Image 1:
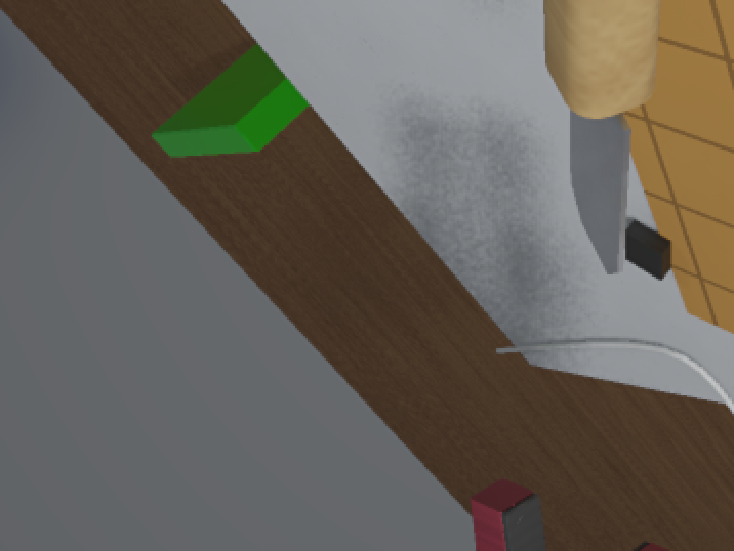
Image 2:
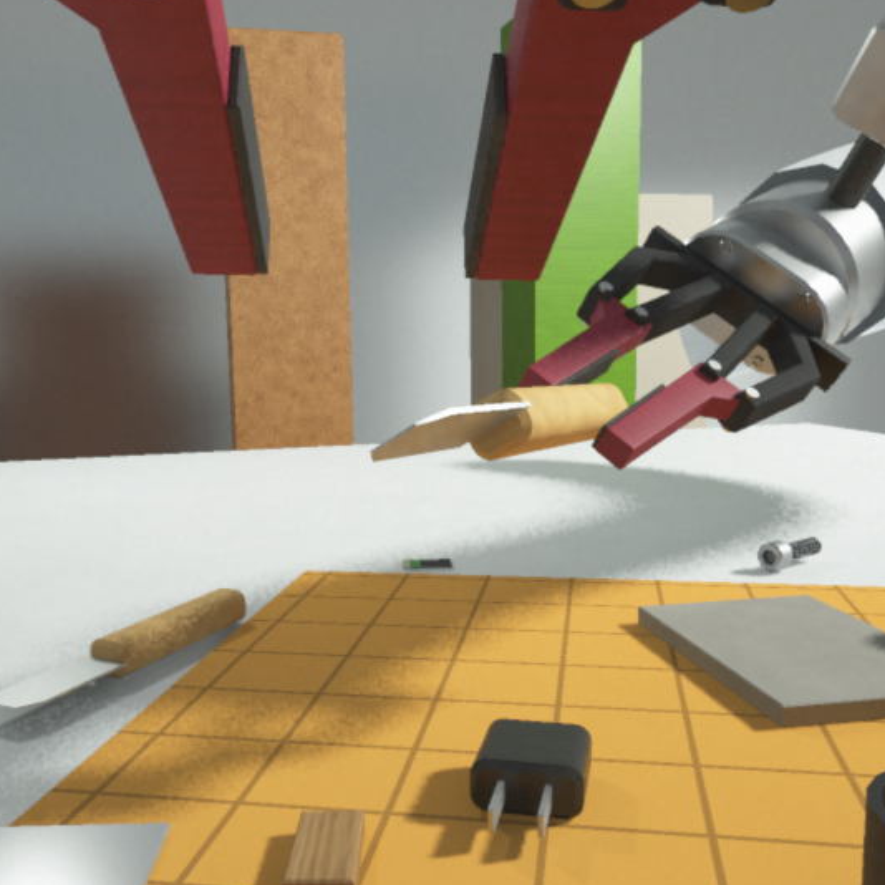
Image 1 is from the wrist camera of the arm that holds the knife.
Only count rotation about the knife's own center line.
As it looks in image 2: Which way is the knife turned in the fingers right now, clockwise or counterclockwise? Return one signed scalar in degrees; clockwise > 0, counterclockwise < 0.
24
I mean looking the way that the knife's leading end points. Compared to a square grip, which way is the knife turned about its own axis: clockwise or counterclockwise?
counterclockwise
